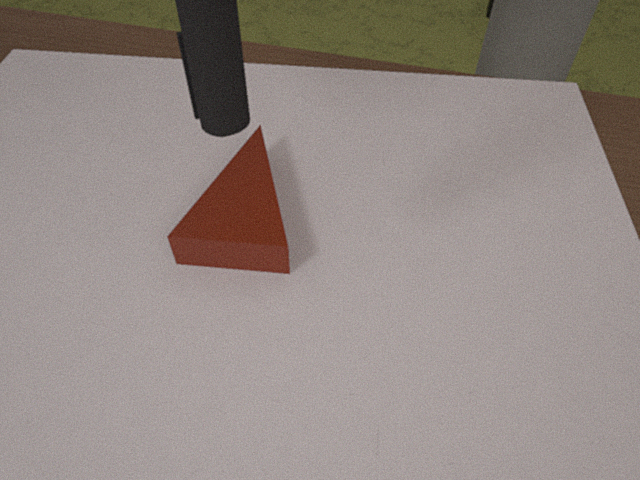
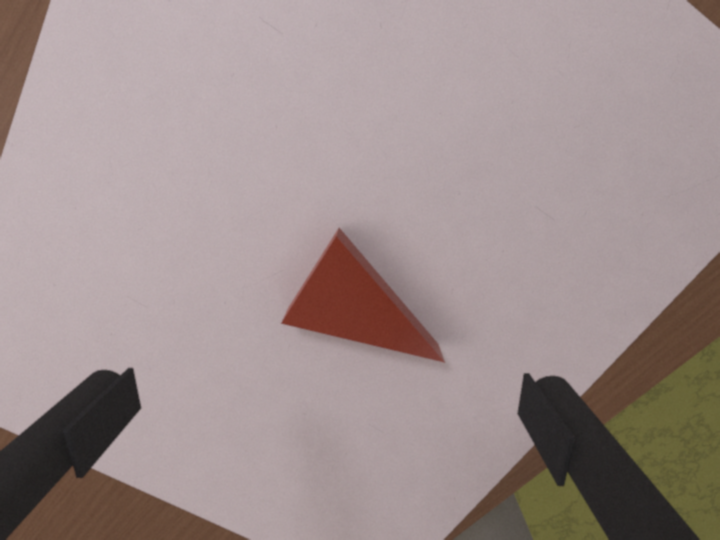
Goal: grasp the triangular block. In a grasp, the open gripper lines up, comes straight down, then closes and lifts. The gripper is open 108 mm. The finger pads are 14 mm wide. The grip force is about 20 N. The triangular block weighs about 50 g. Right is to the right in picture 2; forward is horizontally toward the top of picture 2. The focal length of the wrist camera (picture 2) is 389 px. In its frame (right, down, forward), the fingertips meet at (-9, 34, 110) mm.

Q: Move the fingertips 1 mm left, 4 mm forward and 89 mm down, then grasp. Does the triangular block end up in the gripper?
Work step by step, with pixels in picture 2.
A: Open fingertips: (233, 273) and (450, 276)
Their height above the table: 28 mm
Way in: clear.
Between the pads: nothing. They close 7 mm short of it.
Answer: No

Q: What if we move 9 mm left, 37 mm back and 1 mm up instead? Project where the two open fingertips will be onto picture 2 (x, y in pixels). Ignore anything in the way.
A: (127, 491) and (476, 497)
